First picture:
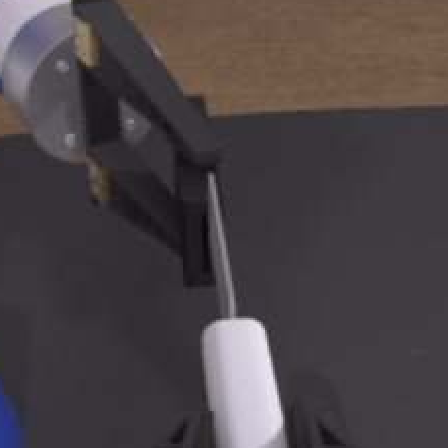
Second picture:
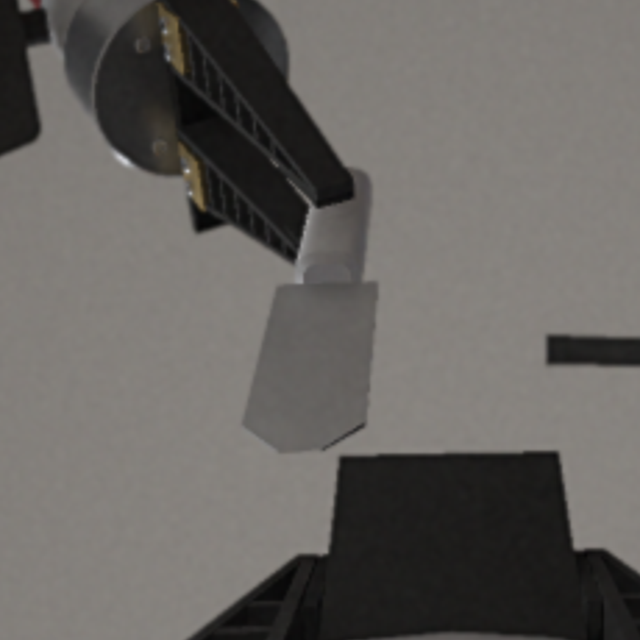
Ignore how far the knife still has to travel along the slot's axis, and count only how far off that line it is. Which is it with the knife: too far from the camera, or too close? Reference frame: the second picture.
Too far from the camera, 3.6 mm.
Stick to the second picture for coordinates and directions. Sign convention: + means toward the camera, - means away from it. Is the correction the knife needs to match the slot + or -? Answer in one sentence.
The correction is +.
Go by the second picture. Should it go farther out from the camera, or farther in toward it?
Farther in toward the camera, 3.6 mm.
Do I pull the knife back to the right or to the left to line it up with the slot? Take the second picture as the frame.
right
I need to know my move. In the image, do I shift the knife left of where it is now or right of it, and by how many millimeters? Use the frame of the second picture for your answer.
Right of it, 24.0 mm
